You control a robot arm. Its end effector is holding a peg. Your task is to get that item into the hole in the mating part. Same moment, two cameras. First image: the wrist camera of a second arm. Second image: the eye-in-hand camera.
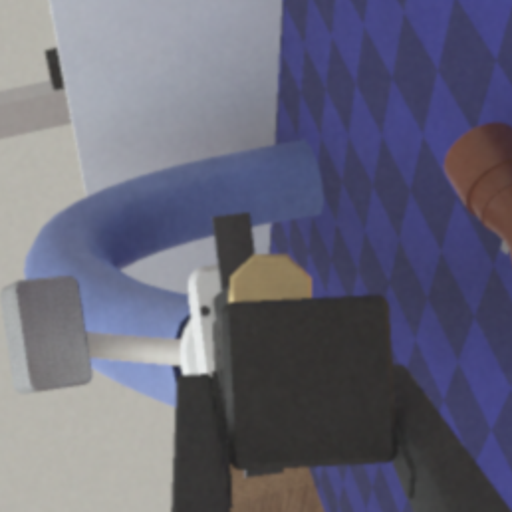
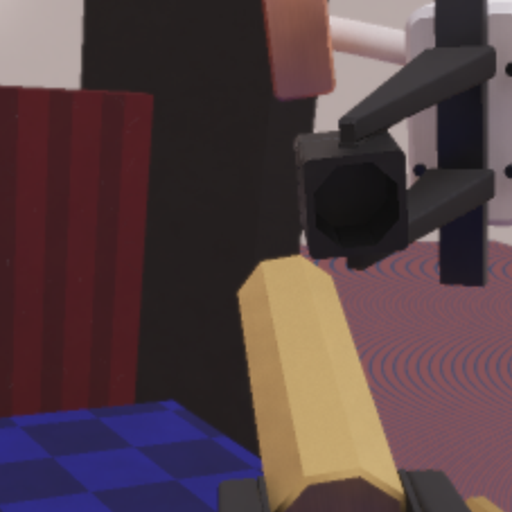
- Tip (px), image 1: (270, 294)
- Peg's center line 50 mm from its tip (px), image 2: (310, 402)
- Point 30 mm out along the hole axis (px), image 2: (370, 235)
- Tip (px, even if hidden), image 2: (286, 300)
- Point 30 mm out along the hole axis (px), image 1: (269, 383)
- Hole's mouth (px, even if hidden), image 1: (284, 383)
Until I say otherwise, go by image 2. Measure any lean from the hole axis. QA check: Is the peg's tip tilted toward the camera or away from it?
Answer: The tip is tilted 5° toward the camera.
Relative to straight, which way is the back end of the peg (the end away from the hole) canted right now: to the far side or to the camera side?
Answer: Far side
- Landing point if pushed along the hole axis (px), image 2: (273, 231)
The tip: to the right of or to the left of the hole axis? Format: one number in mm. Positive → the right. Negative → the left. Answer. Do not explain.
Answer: -23.6
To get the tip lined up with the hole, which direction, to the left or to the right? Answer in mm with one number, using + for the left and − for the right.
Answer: -23.6
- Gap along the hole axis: 60.1 mm
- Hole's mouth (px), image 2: (356, 206)
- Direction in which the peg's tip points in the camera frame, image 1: [-0.06, -0.06, -1.00]
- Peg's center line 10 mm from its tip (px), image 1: (269, 298)
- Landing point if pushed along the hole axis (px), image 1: (300, 266)
